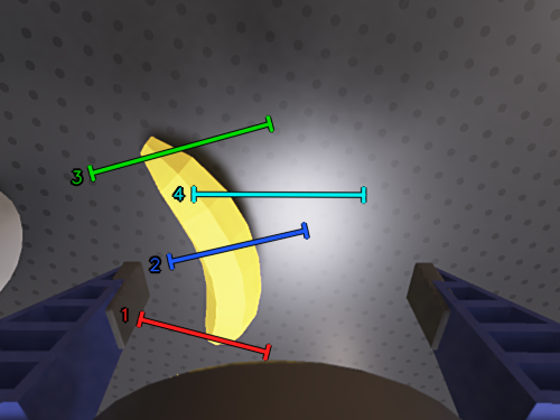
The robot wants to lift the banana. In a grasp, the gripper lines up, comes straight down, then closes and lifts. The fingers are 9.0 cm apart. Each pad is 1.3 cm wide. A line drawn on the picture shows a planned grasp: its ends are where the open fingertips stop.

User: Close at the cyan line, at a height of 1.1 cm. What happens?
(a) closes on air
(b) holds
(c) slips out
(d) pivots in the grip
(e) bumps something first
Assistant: e
